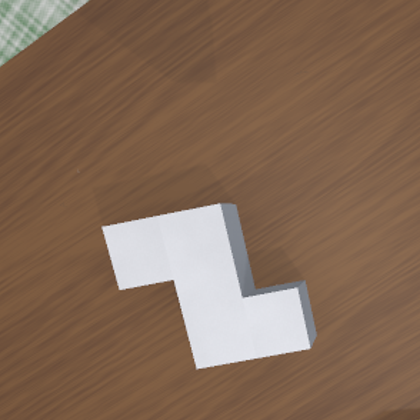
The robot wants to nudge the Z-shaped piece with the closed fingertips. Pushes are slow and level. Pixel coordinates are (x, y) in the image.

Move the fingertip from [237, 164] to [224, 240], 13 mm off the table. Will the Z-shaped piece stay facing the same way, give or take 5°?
Yes.
